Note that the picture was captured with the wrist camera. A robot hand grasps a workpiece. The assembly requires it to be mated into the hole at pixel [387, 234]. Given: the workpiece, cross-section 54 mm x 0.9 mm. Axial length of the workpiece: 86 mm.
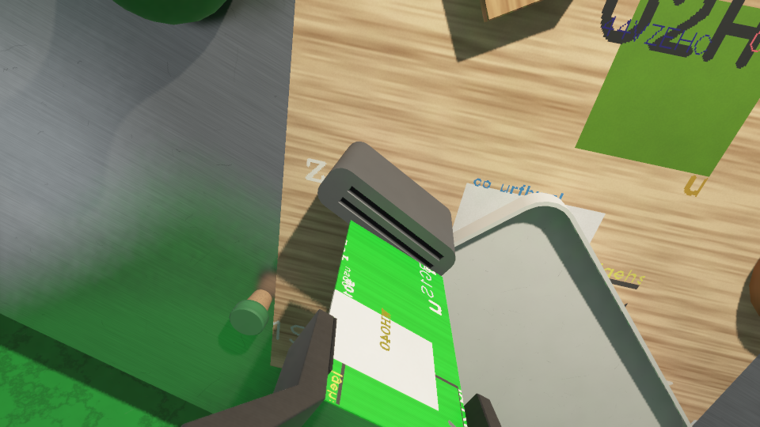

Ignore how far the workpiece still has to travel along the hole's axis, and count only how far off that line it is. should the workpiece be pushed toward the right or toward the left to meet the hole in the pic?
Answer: toward the left
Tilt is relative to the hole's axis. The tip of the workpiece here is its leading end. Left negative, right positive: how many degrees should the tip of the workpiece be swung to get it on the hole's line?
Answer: 5°
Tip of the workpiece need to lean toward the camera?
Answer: No
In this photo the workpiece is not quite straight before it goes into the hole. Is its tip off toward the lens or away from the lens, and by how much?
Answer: Toward the lens, 2°
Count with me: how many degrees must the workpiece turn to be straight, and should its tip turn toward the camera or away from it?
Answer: 2 degrees, away from the camera.
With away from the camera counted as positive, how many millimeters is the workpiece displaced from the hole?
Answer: 4.0 mm
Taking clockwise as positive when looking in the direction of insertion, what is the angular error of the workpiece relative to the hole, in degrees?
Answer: -2°
